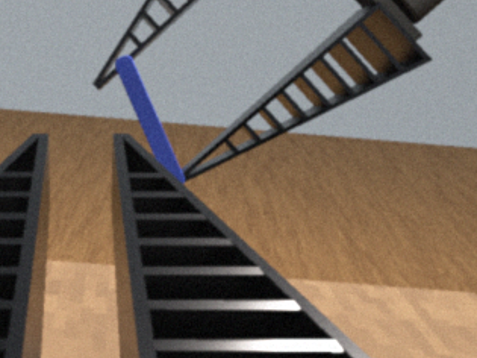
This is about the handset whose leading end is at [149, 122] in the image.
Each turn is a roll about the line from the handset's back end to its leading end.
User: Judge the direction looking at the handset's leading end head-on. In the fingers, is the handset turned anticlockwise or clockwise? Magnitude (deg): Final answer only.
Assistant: 18° clockwise
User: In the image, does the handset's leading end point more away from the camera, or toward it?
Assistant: toward
